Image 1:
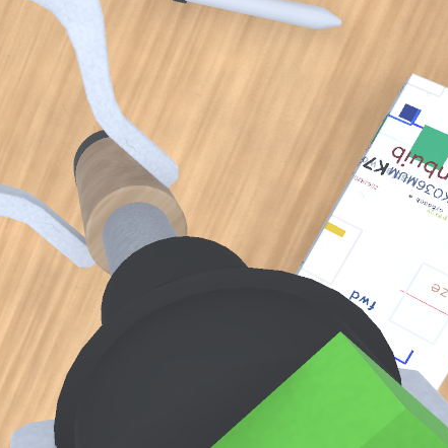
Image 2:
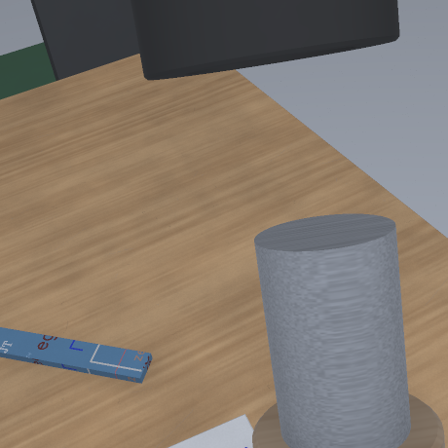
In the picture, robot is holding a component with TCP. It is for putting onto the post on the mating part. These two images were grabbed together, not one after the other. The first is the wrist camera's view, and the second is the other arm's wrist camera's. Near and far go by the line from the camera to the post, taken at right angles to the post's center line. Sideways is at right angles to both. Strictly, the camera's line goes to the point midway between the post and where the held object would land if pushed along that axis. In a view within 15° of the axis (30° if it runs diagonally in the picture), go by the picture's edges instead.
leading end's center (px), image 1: (179, 308)
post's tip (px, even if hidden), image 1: (155, 284)
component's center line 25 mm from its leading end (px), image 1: (225, 418)
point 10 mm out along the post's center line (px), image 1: (165, 312)
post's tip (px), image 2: (323, 230)
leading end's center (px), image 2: (269, 61)
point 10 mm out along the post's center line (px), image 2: (313, 135)
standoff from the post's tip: 1.8 cm
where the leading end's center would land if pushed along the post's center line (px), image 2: (291, 243)
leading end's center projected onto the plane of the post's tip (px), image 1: (158, 259)
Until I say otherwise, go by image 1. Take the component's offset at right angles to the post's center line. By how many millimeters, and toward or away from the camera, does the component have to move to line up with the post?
4 mm away from the camera.
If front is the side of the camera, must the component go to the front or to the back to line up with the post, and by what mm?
To the back, 4 mm.
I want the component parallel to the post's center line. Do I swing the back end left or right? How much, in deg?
0°
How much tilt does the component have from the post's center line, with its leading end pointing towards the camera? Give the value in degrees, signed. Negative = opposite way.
0
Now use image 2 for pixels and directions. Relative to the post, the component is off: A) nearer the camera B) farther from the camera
A
